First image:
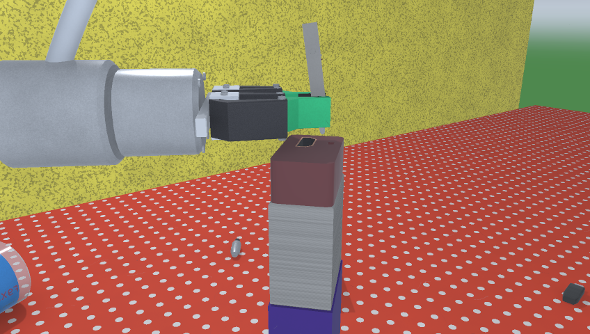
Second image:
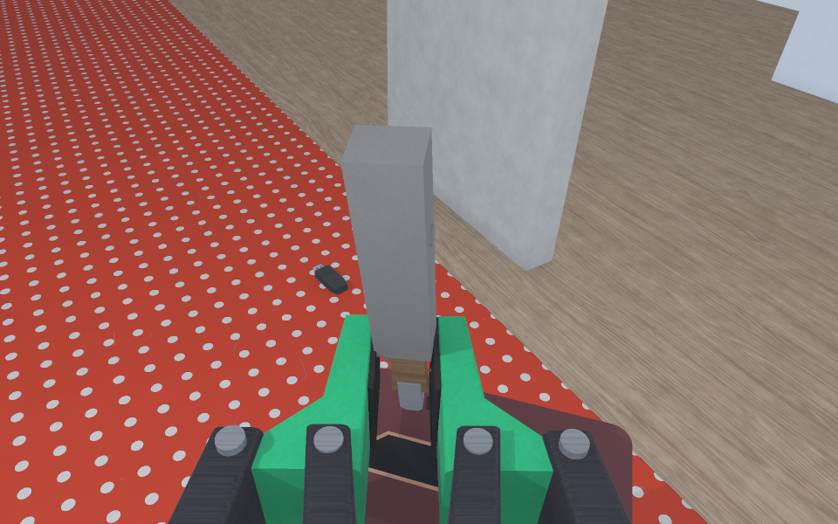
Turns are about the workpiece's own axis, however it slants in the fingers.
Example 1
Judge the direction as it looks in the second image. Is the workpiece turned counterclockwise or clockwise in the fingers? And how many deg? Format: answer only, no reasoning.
8 deg clockwise
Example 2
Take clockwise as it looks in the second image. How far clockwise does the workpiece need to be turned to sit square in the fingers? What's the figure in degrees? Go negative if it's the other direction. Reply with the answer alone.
-8
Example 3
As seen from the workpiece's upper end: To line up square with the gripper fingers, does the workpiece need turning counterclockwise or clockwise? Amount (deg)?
8 deg counterclockwise
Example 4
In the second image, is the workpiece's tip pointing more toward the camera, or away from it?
away
